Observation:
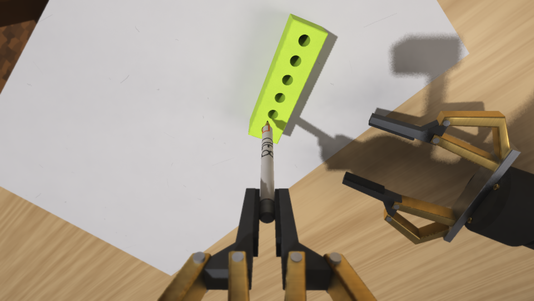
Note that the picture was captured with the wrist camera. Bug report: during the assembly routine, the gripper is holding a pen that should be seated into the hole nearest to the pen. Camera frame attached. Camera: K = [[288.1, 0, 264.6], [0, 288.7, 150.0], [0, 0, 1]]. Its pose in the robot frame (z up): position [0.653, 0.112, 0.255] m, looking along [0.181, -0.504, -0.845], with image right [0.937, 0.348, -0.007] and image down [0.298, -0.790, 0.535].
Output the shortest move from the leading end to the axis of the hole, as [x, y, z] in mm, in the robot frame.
[3.8, 3.2, 0.0]

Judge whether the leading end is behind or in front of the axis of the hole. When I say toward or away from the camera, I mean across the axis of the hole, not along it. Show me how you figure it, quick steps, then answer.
Leading end at (267, 120), hole at (272, 114)
Gap along the axis ≈ 8.6 mm
Pushed straight in, it lands at (267, 116)
Its miss has a component of 1.7 px away from the viewer
Scale that way ≈ 1.07 px/mm
Offset = 1.7 / 1.07 = 1.6 mm
Answer: behind

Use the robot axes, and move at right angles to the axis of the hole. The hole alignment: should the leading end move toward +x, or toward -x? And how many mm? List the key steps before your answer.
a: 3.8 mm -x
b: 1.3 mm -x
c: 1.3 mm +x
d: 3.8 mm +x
Move to the right ≈ 4.7 mm, along [0.93, 0.37, 0.00]
Move away from the viewer ≈ -1.6 mm, along [0.37, -0.93, 0.00]
x: 4.7 × 0.93 + -1.6 × 0.37 = 3.8 mm
Answer: d
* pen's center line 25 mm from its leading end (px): (267, 135)
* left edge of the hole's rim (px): (267, 114)
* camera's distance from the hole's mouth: 24.7 cm
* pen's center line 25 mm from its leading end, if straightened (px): (267, 135)
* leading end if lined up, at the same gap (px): (273, 119)
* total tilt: 0°
